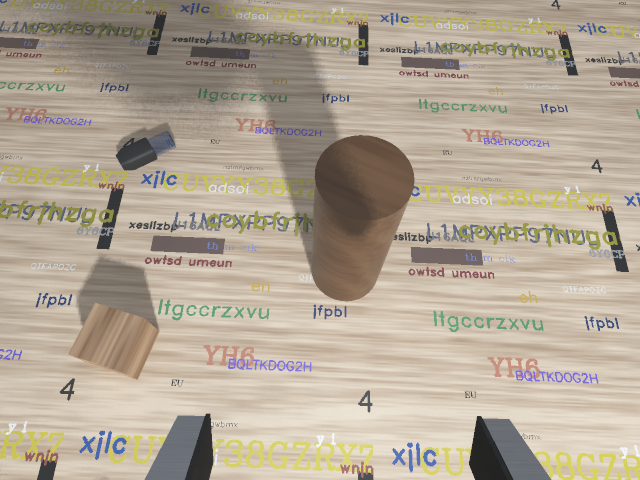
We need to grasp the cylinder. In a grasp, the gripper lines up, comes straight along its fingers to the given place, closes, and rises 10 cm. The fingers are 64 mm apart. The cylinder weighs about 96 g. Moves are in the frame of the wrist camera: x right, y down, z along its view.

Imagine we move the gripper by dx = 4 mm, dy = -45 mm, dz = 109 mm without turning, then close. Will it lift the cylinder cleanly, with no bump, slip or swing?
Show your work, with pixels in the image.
Open fingertips: [273, 246] and [407, 249]
Their height above the table: 77 mm
Way in: clear.
The fingers overlap it by 10 mm from their tips.
They meet a corner or a slope.
That's too steep for friction to hold.
Answer: No.

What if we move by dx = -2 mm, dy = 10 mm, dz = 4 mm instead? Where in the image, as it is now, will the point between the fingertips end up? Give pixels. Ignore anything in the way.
[334, 474]

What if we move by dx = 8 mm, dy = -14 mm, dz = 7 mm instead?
[371, 372]
